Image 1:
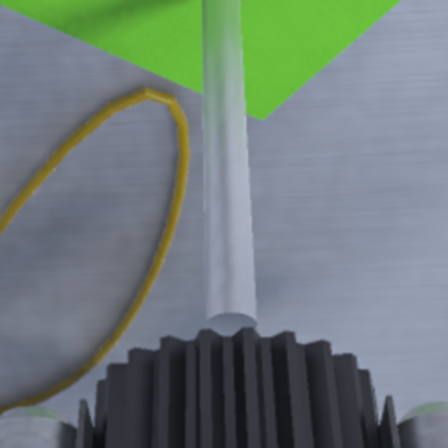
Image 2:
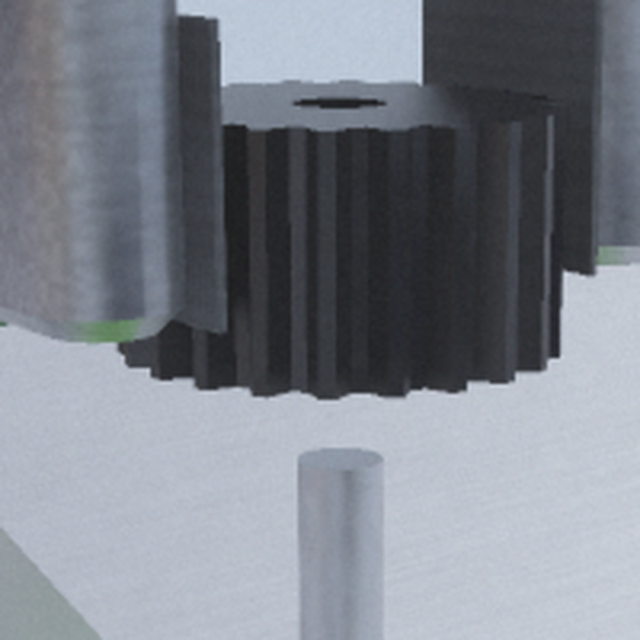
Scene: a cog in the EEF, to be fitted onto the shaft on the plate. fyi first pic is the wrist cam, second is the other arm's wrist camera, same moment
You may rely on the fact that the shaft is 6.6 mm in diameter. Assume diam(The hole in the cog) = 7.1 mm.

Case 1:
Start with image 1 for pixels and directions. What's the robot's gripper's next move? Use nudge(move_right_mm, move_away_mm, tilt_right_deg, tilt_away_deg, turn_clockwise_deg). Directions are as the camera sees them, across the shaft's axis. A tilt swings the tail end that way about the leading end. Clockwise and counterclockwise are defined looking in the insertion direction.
nudge(-0.2, 0.1, 0, 0, 0)
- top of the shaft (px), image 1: [231, 325]
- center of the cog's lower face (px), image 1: [234, 394]
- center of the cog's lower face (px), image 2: [340, 347]
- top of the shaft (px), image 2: [340, 458]
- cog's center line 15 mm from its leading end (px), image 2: [339, 148]
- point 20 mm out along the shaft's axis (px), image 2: [338, 198]
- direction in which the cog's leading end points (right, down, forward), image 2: [0.00, 0.96, 0.29]
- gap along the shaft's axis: 9 mm
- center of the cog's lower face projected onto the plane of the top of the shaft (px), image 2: [340, 457]
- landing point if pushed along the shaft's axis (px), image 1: [232, 324]
